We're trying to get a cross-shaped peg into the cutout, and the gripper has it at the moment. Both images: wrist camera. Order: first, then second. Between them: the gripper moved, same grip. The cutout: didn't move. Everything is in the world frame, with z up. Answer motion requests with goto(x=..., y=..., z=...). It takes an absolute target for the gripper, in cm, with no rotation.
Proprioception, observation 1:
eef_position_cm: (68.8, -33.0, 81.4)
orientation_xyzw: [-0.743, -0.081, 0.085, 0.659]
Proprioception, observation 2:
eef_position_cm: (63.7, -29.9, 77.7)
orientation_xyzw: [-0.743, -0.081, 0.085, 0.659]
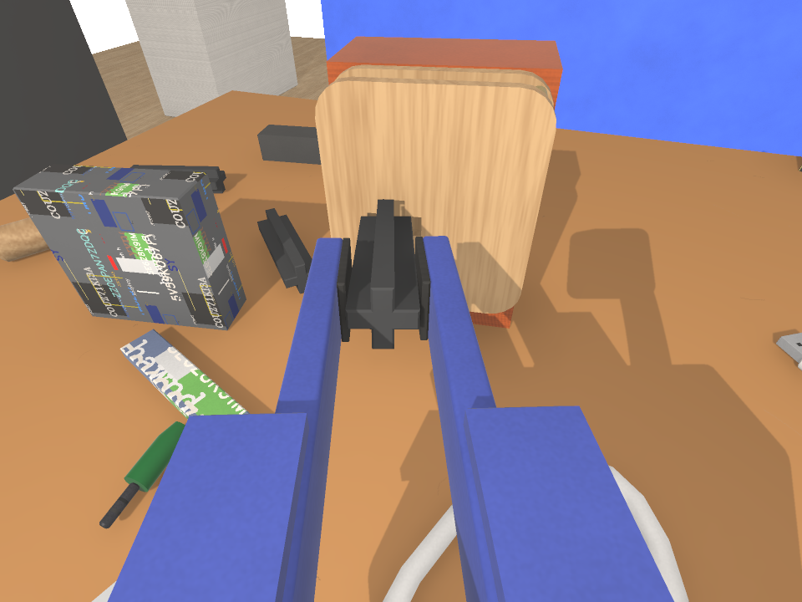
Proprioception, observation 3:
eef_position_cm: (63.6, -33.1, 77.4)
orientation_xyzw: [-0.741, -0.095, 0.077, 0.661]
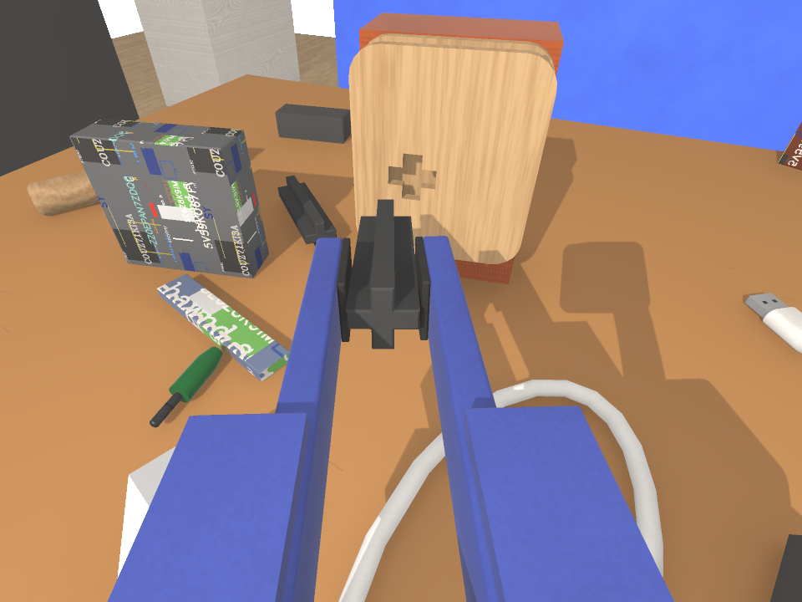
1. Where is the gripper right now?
(63.6, -33.1, 77.4)
